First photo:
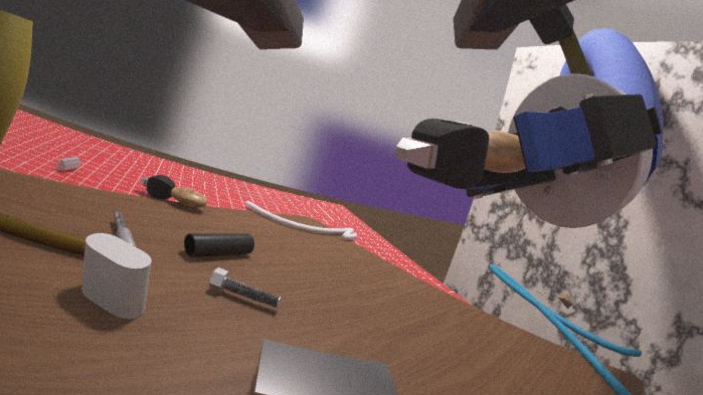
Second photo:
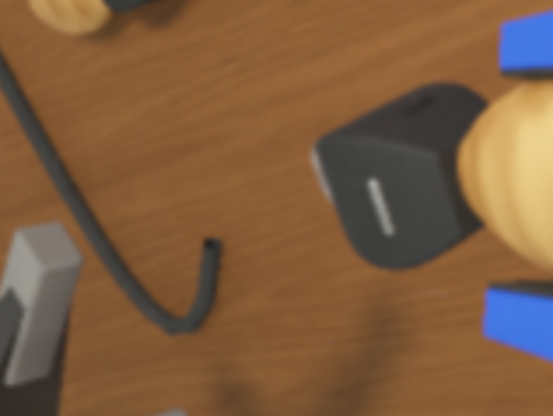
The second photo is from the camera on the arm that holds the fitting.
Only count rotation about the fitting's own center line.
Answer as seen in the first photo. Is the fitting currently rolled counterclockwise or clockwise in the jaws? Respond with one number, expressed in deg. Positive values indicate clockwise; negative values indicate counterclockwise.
27
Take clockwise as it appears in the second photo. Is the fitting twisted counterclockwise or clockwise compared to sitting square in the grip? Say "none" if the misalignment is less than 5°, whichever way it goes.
Counterclockwise
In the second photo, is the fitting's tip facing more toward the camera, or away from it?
Away
